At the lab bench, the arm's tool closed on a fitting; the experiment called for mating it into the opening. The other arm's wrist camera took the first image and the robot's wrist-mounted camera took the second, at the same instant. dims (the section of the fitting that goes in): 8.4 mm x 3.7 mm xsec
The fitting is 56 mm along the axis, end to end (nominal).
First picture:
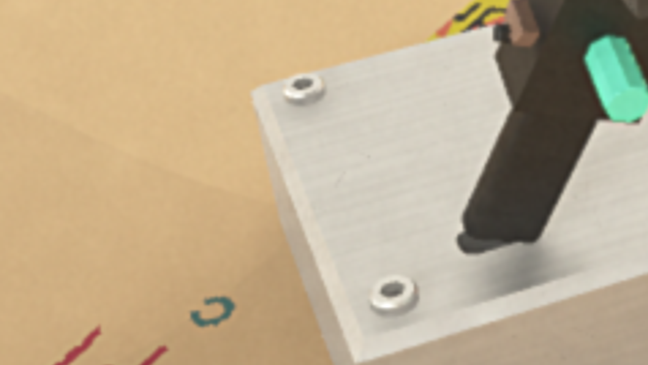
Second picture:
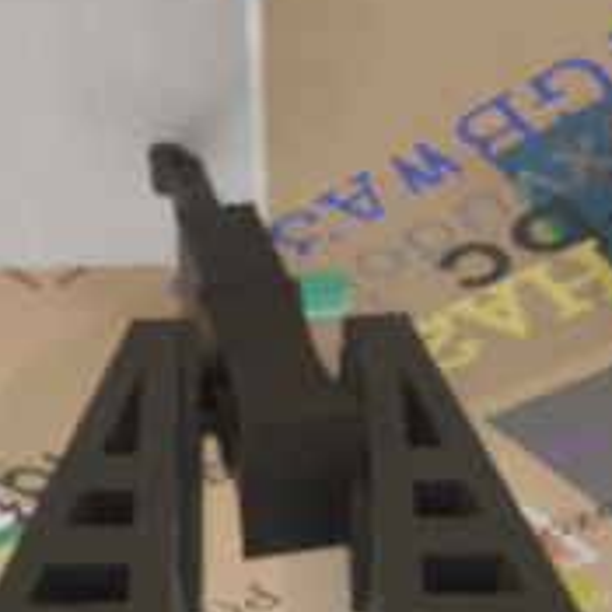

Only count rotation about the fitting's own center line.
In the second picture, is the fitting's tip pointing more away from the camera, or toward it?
away
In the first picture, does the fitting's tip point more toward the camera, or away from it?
away
